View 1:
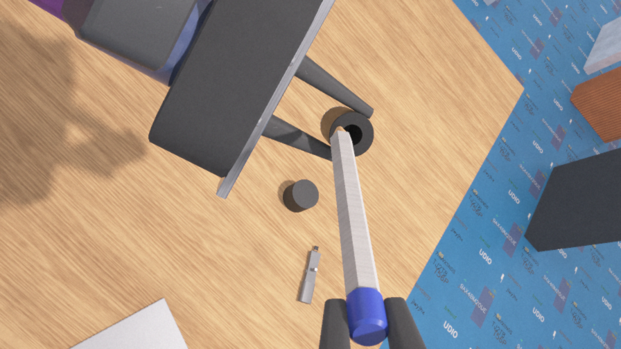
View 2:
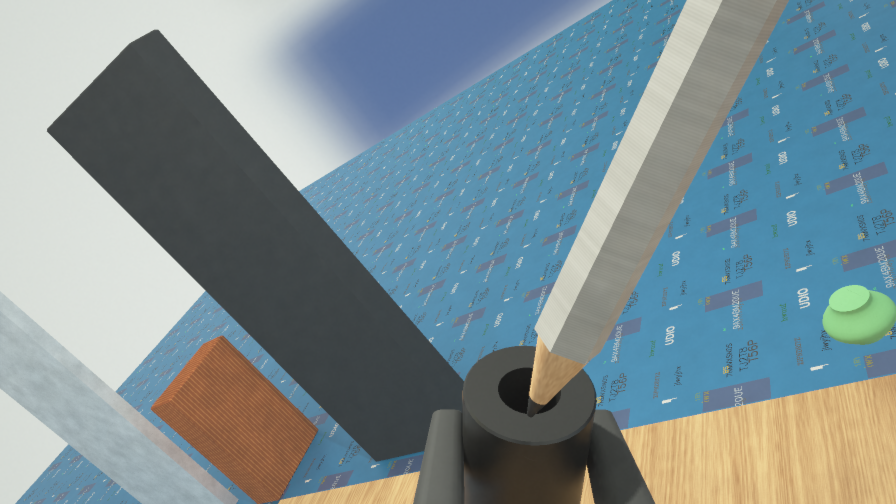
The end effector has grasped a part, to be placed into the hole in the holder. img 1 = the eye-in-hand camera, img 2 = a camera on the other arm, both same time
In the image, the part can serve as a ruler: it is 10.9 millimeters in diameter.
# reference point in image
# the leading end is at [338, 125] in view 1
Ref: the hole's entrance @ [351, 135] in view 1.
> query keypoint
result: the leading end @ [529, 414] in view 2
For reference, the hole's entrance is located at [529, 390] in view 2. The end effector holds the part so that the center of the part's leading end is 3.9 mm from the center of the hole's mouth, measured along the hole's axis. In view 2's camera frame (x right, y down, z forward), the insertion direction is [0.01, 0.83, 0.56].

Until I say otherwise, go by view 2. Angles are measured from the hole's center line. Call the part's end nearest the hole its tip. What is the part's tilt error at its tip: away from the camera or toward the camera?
The tip is off by 8° toward the camera.

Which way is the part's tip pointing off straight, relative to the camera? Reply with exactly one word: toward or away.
toward

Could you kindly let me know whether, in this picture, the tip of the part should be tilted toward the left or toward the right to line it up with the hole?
The tip should be tilted toward the right.

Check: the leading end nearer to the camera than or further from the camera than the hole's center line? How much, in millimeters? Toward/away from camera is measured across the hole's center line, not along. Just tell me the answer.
nearer, 9.3 mm

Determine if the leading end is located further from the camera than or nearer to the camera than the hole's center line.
nearer
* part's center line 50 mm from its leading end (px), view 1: [346, 175]
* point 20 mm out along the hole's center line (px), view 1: [359, 140]
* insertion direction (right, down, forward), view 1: [-0.10, -0.21, 0.97]
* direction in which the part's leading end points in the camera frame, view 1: [-0.01, -0.50, 0.87]
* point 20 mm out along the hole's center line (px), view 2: [536, 304]
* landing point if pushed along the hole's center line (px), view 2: [528, 430]
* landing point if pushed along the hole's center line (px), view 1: [337, 124]

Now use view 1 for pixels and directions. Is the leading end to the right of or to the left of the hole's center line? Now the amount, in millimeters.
left, 7.6 mm

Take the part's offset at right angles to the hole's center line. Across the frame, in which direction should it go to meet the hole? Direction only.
right
